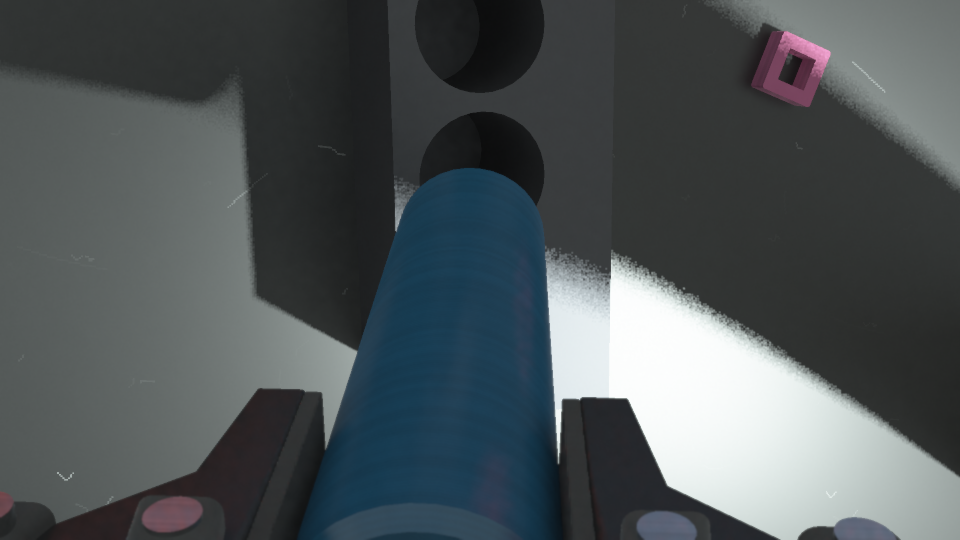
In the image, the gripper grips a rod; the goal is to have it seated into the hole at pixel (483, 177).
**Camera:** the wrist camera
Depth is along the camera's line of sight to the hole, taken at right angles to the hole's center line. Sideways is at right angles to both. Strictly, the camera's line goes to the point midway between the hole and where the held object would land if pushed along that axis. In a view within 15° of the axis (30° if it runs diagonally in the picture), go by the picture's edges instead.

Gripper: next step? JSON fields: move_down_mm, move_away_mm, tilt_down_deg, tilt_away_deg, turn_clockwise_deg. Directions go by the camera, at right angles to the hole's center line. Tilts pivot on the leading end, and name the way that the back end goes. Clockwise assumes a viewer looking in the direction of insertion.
{"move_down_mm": -10.2, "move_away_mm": 6.6, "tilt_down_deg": -17, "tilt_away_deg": 10, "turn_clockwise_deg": 0}

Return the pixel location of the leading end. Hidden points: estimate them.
[471, 234]

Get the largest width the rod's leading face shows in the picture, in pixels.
126 px

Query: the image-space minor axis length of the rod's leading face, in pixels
117 px

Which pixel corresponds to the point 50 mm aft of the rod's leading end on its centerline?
[453, 378]

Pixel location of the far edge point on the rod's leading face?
[522, 267]

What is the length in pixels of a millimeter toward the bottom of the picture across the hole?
5.0

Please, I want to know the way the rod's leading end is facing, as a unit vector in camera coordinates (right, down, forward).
[0.04, -0.39, 0.92]

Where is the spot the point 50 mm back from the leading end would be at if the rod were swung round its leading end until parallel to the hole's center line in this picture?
[579, 310]

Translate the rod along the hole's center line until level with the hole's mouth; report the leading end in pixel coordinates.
[429, 205]

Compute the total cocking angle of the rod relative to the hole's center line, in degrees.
20.3°
